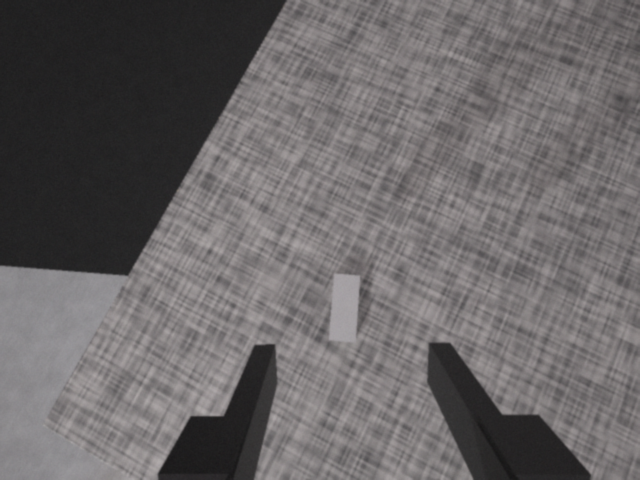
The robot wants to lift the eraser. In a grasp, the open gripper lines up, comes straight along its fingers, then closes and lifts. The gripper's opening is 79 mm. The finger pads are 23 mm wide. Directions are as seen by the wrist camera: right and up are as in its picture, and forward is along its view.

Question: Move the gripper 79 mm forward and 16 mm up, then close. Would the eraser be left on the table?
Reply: No

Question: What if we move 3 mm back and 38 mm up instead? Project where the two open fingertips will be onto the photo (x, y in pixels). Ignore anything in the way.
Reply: [276, 291] and [428, 289]

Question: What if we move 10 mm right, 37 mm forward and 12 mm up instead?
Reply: [300, 321] and [424, 320]

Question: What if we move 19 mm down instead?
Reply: [276, 397] and [427, 396]

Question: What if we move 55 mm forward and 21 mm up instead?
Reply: [287, 302] and [401, 300]
